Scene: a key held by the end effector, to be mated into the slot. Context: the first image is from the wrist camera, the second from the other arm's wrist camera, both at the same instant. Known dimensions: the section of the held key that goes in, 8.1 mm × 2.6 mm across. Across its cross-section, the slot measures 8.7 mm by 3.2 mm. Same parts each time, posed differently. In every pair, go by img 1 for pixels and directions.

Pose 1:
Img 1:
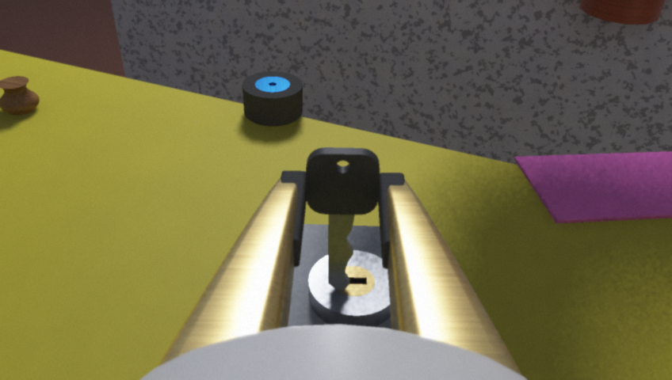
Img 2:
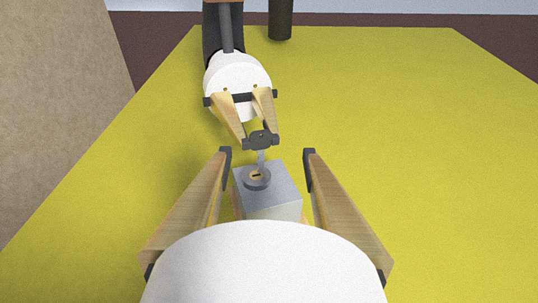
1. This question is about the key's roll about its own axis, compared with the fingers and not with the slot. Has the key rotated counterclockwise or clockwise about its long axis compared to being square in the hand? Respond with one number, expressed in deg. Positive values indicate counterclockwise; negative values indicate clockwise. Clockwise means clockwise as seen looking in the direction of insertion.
0
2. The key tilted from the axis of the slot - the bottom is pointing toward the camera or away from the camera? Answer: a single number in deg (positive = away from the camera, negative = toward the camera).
-2
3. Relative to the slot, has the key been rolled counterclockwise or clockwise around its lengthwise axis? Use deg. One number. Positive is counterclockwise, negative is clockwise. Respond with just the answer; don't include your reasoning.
-1
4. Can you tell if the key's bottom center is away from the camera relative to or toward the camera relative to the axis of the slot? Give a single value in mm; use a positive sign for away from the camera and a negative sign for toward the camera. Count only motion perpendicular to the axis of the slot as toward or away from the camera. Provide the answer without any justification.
-3.7

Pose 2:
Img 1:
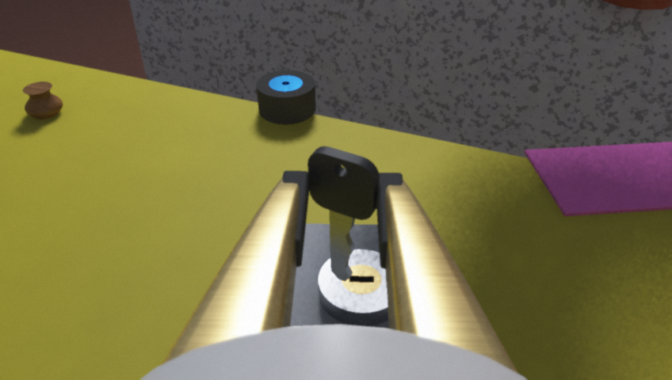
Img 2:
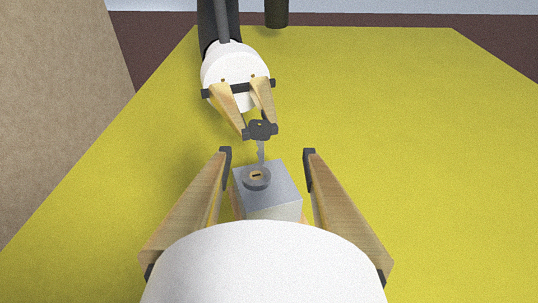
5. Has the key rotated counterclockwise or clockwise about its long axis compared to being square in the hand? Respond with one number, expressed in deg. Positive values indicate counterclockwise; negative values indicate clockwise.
-25
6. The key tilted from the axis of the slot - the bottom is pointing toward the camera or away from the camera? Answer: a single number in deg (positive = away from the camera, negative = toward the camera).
3
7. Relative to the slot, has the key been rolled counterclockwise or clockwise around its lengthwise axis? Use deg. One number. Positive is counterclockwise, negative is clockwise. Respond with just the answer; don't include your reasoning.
-25
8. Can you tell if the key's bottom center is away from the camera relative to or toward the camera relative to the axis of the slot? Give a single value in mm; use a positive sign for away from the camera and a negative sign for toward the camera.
-6.1

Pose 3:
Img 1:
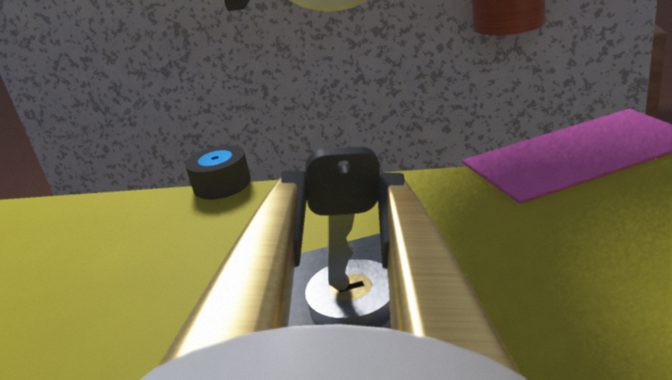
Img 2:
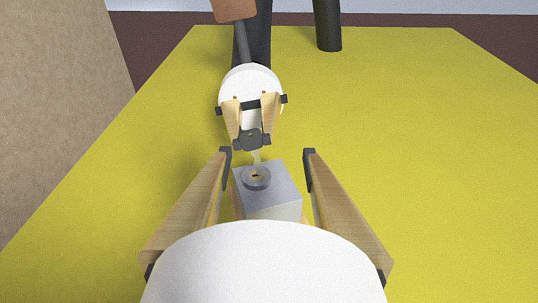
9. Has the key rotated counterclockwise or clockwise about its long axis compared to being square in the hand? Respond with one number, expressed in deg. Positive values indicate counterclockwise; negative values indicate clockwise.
9
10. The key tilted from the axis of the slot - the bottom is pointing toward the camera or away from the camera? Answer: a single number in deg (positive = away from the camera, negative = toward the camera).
7
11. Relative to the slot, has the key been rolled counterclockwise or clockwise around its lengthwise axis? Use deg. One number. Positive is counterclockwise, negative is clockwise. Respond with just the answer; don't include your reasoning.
-5
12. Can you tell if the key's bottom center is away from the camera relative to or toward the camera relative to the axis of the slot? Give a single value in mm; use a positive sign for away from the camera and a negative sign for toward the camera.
-0.1

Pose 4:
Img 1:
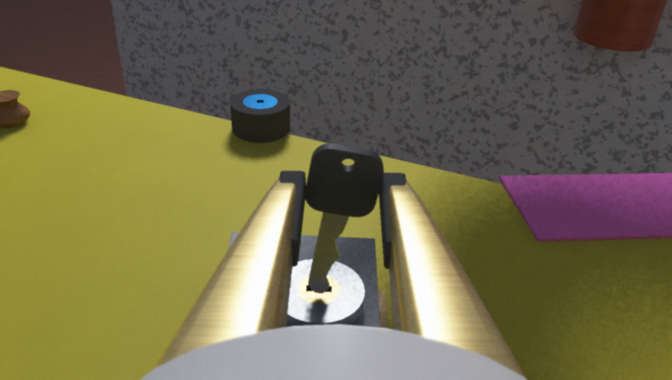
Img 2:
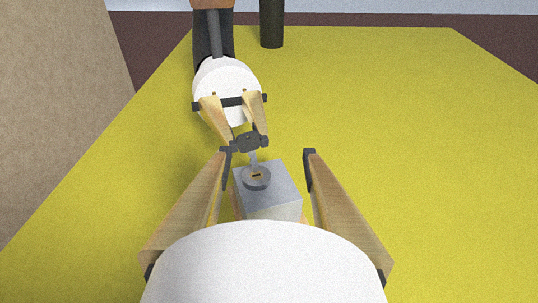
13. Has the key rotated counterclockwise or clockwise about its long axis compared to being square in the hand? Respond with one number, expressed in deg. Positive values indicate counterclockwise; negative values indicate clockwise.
0
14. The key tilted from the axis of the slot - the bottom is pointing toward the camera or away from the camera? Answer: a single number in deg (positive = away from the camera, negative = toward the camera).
-3
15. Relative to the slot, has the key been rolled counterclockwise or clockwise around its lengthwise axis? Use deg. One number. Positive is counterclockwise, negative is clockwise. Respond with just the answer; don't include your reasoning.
0
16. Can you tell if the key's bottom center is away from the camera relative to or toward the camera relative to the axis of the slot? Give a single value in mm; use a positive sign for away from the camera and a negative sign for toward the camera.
-3.3
